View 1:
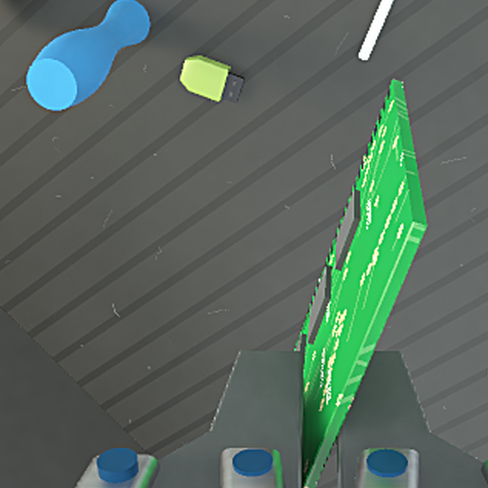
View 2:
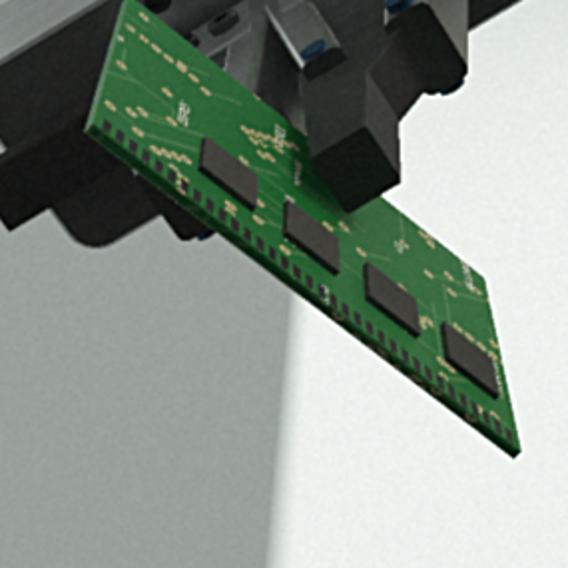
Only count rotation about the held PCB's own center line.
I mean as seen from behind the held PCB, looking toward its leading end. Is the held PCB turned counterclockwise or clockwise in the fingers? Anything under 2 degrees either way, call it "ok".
clockwise
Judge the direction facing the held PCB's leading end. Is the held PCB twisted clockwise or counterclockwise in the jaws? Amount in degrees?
18 degrees counterclockwise
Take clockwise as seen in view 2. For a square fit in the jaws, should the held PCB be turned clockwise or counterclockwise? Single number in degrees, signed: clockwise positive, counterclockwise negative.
18
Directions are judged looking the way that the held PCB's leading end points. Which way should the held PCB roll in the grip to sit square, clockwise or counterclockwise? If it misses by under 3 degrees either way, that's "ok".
counterclockwise
